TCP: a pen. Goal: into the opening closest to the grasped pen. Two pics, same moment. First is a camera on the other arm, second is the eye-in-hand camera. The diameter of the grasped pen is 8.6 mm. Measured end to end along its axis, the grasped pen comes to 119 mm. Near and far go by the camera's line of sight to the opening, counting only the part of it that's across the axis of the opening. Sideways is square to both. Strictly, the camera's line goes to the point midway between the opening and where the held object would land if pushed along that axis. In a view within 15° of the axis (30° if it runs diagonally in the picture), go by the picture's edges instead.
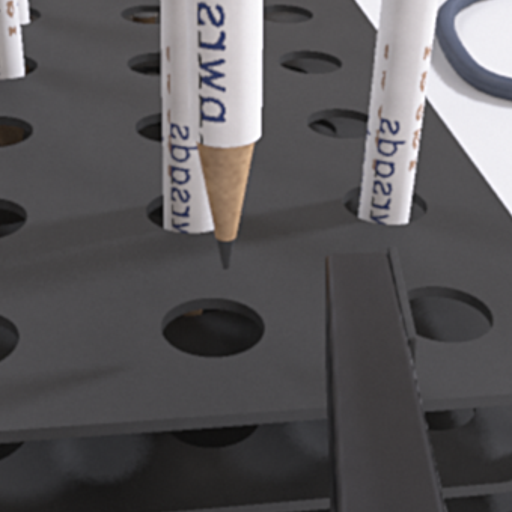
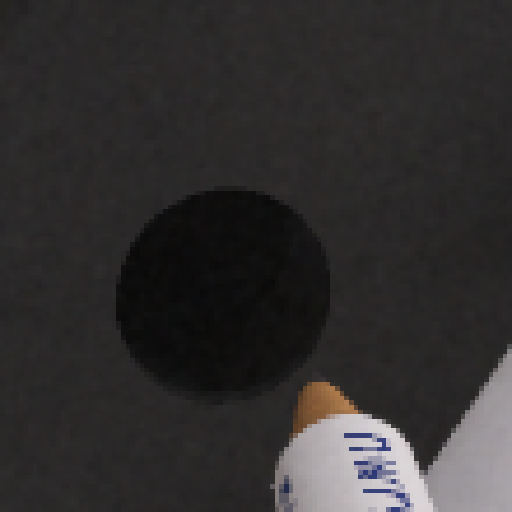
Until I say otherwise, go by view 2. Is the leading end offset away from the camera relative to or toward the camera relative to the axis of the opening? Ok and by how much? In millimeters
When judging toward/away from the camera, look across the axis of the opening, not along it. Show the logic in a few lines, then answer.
View 2: leading end at (309, 375), opening at (223, 298)
View 1: leading end at (225, 267), opening at (213, 326)
Let g be the gap along the axis, d the offset away from view 2's camera, and s the offset to the right in view 2
s ≈ 3.1 mm
In view 2 it looks 6.6 mm out along the axis: 0.34 g + 0.94 d - 0.02 s = 6.6
In view 1 it looks 7.6 mm out along the axis: 0.82 g - 0.51 d - 0.27 s = 7.6
Solving: g = 12.0 mm, d = 2.7 mm
Final answer: Away, 2.7 mm

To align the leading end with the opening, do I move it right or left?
Left

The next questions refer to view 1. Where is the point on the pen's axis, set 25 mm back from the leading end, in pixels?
(224, 82)

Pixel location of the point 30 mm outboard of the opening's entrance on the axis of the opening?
(216, 127)

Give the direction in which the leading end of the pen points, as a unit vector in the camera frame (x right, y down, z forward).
[-0.03, 0.85, 0.53]

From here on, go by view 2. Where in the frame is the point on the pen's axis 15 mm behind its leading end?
(338, 461)

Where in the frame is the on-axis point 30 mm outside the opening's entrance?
(290, 462)

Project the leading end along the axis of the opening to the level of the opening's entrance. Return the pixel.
(282, 314)

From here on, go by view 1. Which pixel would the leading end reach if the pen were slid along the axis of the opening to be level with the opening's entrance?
(224, 343)
